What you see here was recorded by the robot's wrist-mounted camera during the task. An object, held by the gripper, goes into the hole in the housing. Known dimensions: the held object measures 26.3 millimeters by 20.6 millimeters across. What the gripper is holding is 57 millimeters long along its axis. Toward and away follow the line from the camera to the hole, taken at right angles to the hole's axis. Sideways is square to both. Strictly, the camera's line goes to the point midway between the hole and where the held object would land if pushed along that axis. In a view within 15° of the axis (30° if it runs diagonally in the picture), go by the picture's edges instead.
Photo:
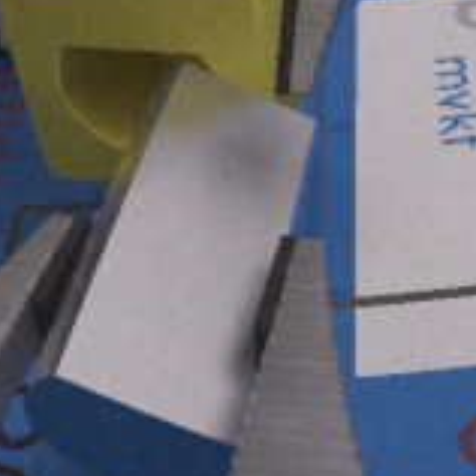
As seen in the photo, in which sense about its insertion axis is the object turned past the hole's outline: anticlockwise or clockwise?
clockwise
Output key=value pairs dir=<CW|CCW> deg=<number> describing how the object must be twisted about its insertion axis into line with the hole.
dir=CCW deg=28
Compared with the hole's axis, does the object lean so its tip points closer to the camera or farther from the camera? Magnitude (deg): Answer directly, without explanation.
0 degrees
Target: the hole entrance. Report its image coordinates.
(137, 91)
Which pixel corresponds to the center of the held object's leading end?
(233, 123)
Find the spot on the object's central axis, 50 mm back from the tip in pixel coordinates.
(145, 394)
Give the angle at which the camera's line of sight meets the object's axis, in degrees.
44 degrees
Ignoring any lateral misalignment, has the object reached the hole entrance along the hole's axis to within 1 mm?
Yes
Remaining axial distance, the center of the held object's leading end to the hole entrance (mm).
0.1 mm
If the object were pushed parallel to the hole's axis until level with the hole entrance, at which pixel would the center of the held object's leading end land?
(233, 122)
